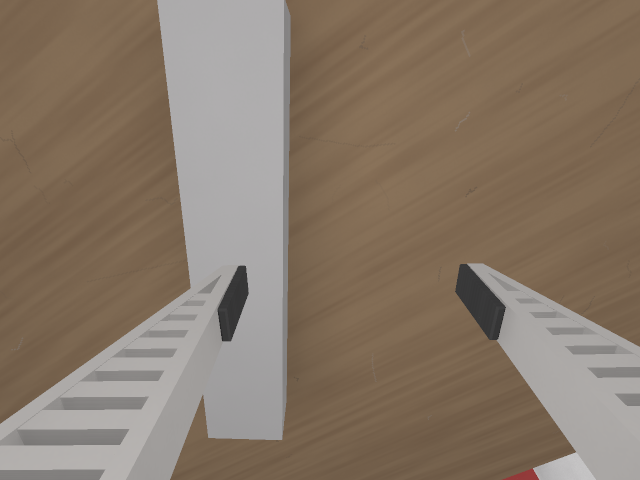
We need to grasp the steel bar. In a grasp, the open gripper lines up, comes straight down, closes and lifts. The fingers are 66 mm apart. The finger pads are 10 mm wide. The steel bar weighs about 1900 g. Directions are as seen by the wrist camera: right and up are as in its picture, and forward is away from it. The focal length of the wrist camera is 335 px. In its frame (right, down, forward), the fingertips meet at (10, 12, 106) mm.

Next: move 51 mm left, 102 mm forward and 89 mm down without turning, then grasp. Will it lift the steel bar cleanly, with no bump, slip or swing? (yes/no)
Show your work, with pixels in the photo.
Open fingertips: (201, 403) and (307, 402)
Their height above the table: 7 mm
Way in: clear.
The fingers overlap it by 21 mm from their tips.
Width at the pads: 41 mm
Once gripped, the pads press on it head-on.
Weight: about 1900 g
Center of mass: (242, 261), 102 mm horizontally from the middle of where it's gripped
That's more twist than the pads can resist.
Answer: no

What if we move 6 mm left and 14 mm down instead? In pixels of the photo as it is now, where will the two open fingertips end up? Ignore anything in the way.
(229, 323) and (439, 321)

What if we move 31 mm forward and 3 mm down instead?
(264, 277) and (425, 276)

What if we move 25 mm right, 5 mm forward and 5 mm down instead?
(326, 294) and (526, 292)
